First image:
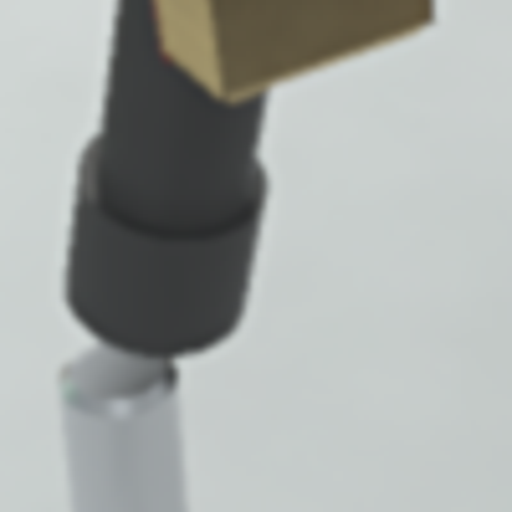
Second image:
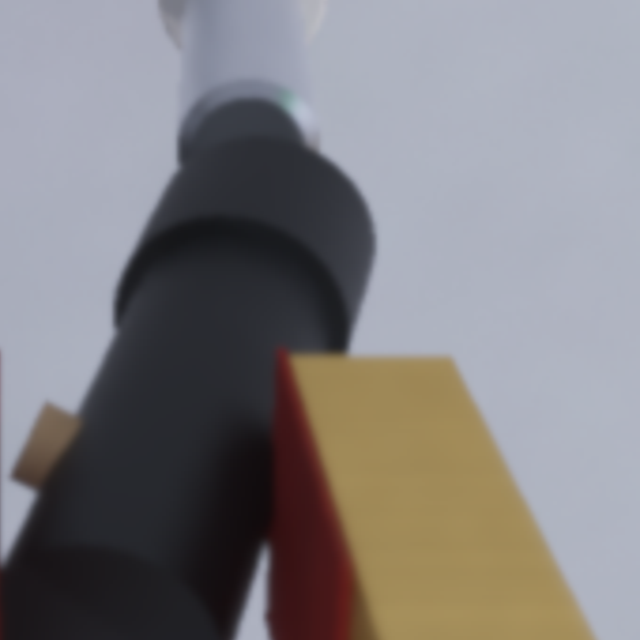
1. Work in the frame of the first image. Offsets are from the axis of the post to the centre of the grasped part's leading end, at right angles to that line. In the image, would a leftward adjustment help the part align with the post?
Yes

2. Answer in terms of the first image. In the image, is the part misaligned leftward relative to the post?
No

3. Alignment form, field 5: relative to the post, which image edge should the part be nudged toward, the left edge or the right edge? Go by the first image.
Left edge

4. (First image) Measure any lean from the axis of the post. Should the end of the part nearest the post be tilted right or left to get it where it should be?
right

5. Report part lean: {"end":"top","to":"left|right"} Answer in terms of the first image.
{"end":"top","to":"right"}

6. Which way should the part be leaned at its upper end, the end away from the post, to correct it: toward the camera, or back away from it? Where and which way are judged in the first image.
Back away from it

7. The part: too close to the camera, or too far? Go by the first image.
Too far
